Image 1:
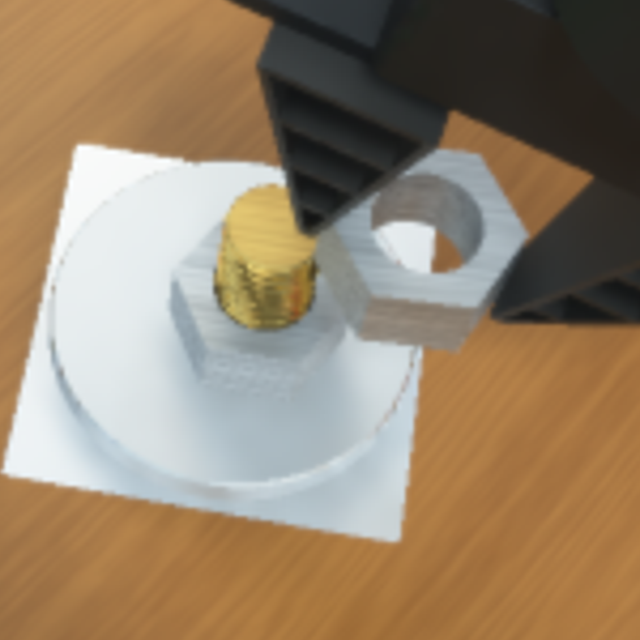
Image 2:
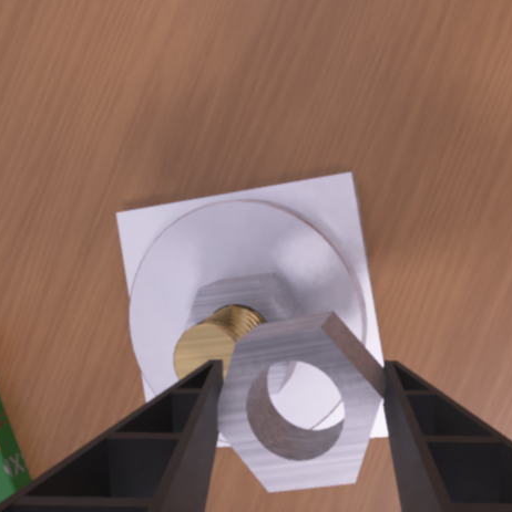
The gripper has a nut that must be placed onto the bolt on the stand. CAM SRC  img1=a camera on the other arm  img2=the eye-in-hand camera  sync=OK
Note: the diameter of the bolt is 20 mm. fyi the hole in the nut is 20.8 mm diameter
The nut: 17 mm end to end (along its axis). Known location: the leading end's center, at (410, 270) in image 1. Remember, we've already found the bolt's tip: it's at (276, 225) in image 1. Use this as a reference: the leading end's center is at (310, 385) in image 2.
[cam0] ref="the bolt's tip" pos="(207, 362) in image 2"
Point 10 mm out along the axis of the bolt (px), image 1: (281, 197)
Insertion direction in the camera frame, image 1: [0.05, 0.52, 0.85]
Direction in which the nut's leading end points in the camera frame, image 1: [0.04, 0.51, 0.86]
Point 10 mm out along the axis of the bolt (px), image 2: (192, 374)
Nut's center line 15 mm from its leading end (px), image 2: (296, 407)
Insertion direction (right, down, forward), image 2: [0.26, -0.02, 0.97]
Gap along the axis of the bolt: 3.3 mm
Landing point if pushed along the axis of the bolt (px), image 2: (313, 380)
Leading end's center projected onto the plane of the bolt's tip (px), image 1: (407, 278)
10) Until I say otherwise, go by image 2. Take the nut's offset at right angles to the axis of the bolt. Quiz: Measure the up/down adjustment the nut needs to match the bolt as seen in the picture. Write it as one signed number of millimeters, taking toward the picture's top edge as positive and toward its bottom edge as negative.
+2.3 mm
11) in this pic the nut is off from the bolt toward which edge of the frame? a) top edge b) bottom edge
b
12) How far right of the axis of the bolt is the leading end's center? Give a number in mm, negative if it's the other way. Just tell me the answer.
26.7
